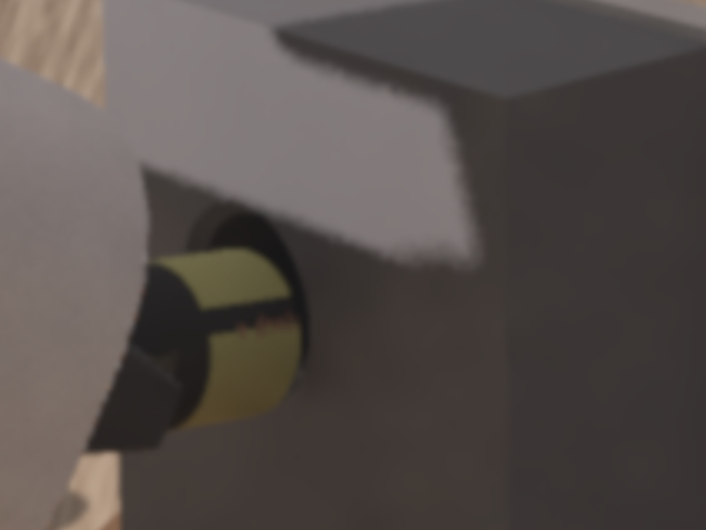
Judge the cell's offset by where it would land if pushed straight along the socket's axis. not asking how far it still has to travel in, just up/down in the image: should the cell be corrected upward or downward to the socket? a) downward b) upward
b
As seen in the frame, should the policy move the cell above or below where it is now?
Above
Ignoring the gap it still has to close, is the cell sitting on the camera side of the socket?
Yes
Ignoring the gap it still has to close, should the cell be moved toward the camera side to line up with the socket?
No
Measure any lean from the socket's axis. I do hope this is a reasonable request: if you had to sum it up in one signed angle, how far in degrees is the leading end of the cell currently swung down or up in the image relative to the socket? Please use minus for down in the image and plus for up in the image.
-6°
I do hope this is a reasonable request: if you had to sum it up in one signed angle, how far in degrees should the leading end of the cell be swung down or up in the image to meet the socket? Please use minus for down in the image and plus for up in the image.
+6°
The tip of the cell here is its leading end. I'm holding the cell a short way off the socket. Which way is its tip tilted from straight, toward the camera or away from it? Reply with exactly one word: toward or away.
away
